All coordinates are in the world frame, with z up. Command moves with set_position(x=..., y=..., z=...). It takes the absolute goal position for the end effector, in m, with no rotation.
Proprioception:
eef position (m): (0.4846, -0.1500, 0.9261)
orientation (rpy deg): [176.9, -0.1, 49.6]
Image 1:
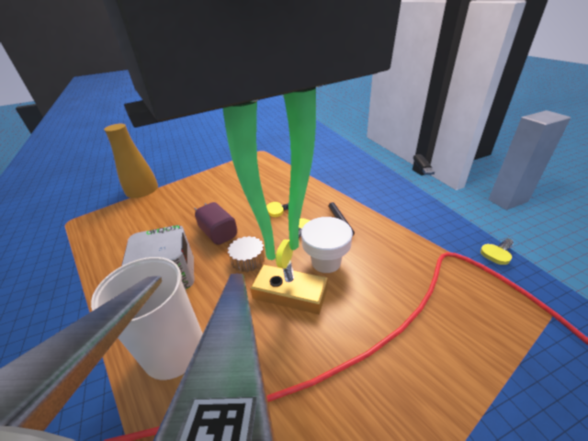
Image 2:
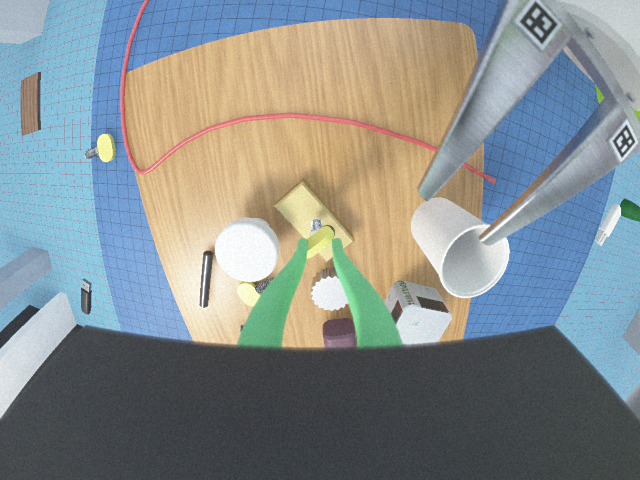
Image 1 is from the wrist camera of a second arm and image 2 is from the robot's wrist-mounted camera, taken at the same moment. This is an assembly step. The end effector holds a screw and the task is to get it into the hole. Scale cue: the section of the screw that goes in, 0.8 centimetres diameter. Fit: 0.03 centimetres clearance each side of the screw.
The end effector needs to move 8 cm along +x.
set_position(x=0.5646, y=-0.1500, z=0.9261)
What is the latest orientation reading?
[176.9, -0.1, 49.6]
